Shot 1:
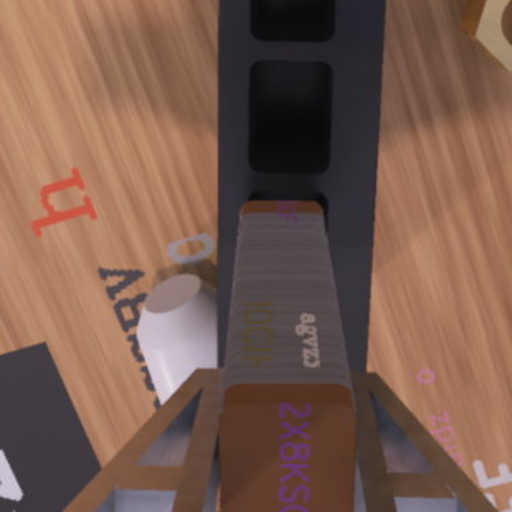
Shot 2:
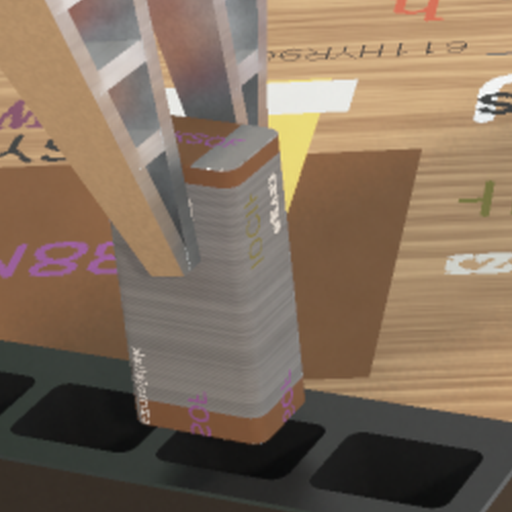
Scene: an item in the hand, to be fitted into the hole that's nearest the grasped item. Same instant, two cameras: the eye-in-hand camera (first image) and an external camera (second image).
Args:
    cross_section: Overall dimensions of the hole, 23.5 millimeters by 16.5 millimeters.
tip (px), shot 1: (281, 254)
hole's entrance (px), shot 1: (286, 243)
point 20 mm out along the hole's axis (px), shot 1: (285, 308)
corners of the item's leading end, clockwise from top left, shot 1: (240, 200), (322, 200), (320, 305), (241, 305)
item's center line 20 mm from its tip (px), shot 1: (283, 328)
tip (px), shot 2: (222, 409)
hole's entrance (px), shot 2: (240, 442)
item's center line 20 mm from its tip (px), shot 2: (208, 295)
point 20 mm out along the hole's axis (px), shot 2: (222, 331)
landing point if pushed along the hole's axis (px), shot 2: (228, 444)
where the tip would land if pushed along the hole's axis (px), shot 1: (281, 236)

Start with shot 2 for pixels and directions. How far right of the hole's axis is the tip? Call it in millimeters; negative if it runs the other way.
-2.0

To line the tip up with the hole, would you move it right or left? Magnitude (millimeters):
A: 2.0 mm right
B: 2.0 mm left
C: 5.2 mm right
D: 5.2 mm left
A

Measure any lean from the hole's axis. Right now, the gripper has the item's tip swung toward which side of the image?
Left

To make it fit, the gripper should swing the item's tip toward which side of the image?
Right

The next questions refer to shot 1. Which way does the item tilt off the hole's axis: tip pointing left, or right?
left

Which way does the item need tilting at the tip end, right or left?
Right
